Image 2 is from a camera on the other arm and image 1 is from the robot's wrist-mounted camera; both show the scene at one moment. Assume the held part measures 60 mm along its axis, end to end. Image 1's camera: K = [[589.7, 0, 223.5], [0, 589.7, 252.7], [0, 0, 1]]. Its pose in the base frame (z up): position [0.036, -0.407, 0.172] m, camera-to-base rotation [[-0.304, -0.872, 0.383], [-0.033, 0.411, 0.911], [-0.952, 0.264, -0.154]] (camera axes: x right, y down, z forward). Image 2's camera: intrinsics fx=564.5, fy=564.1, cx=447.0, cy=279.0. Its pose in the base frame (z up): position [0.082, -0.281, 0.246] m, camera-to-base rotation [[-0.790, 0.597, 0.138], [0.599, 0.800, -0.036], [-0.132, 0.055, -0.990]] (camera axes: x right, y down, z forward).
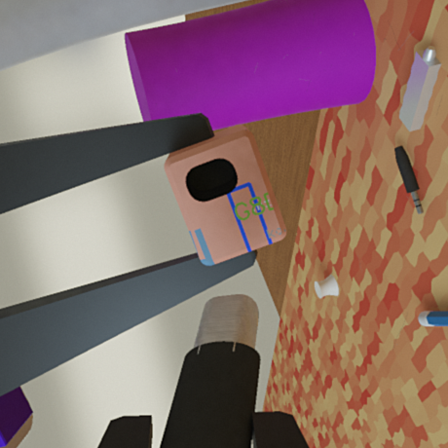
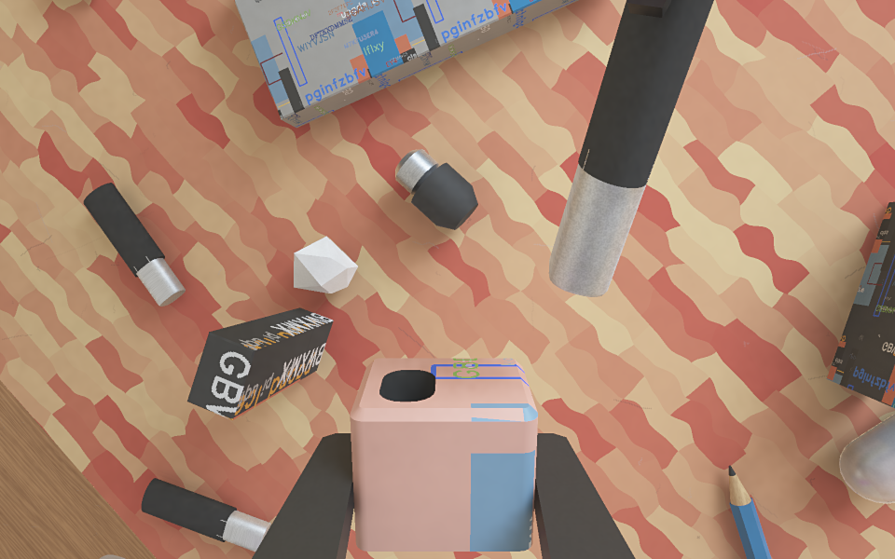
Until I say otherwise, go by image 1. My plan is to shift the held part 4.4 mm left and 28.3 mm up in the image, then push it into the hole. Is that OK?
Not yet. Swing the held part's rear end 9 degrees right and 15 degrees up in the image, pivoting on its tip. Roll it 9 degrees counterclockwise, as seen from its rear end. Then make that move, and push it straight in.
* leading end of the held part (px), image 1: (231, 310)
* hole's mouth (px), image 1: (211, 180)
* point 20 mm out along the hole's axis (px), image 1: (212, 193)
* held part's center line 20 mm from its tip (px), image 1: (220, 365)
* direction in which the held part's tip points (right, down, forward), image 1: [0.13, -0.50, 0.86]
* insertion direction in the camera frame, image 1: [-0.03, -0.27, 0.96]
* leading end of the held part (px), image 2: (576, 277)
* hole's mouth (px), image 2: (408, 384)
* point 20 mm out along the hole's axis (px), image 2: (406, 277)
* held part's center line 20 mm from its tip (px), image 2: (616, 158)
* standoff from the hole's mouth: 21.5 mm
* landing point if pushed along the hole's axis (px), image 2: (569, 398)
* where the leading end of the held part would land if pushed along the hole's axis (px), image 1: (228, 282)
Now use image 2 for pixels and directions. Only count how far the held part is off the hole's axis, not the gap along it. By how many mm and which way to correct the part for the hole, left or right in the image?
28.4 mm left
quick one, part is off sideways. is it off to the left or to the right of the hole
to the right
